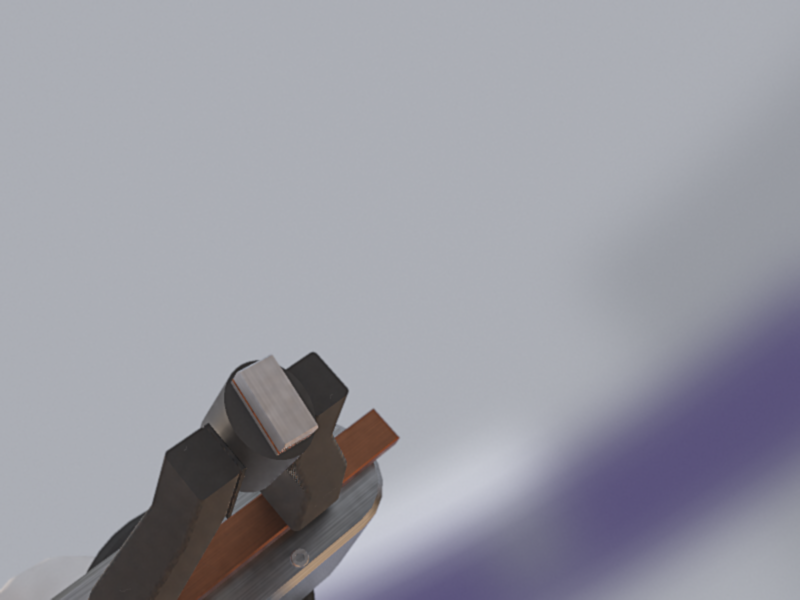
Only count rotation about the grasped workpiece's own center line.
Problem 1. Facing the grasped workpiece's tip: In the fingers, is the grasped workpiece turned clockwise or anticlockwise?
Clockwise
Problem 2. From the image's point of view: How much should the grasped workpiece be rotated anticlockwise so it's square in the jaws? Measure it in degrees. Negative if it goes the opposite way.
5
